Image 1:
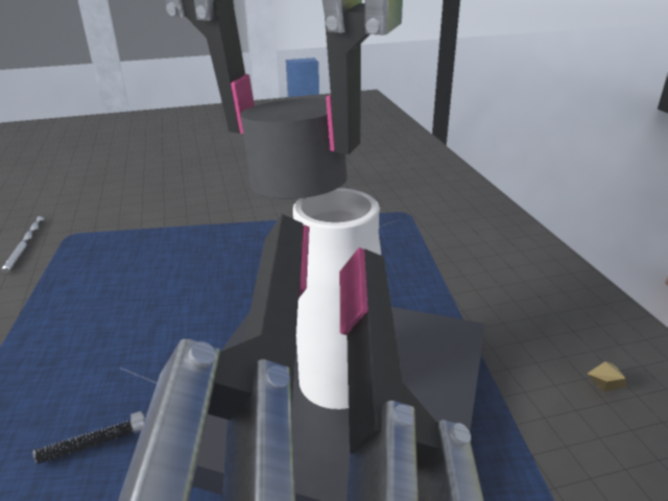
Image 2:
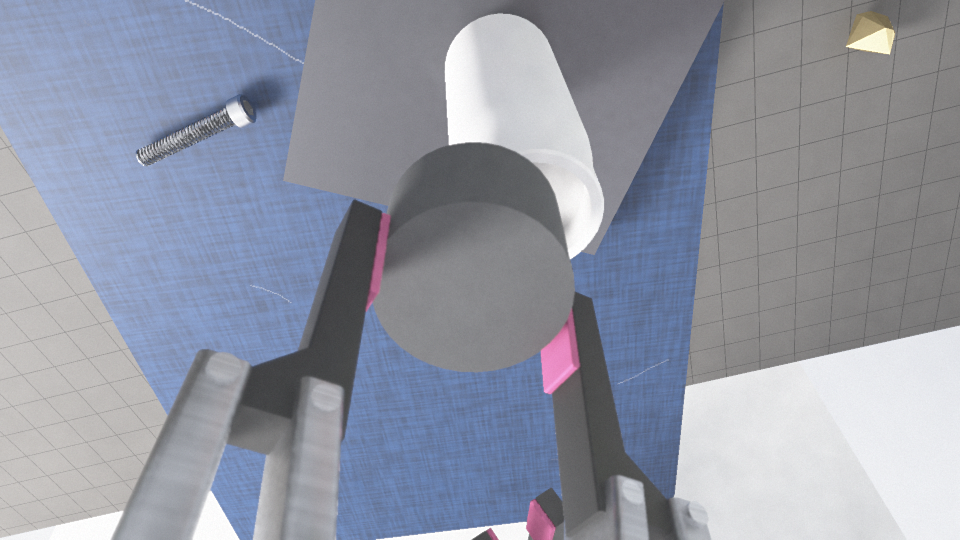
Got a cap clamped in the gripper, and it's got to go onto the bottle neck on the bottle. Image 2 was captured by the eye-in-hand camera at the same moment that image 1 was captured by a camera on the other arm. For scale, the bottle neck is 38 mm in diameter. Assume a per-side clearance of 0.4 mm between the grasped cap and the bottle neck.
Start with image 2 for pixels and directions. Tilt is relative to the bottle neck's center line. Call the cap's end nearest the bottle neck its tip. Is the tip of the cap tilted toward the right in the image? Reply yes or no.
yes

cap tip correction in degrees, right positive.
-2

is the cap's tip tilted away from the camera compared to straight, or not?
yes

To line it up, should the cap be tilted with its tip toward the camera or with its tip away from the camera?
Tilt it 6° with its tip toward the camera.

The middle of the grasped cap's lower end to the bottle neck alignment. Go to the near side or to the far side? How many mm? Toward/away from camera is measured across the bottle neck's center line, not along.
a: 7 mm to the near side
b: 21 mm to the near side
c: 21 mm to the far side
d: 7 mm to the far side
d

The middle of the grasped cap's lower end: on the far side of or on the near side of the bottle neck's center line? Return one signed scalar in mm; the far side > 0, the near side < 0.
-7
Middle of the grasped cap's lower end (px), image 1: (299, 181)
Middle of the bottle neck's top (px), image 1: (336, 205)
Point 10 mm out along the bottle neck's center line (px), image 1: (335, 185)
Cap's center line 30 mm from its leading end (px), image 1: (292, 113)
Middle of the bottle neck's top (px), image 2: (532, 215)
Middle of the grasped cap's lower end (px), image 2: (473, 222)
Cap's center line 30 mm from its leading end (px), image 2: (472, 289)
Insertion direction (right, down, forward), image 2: [-0.06, -0.60, 0.80]
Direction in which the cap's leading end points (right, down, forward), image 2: [0.00, -0.53, 0.85]
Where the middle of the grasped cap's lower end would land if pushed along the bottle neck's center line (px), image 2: (471, 201)
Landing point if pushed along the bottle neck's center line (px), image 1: (300, 201)
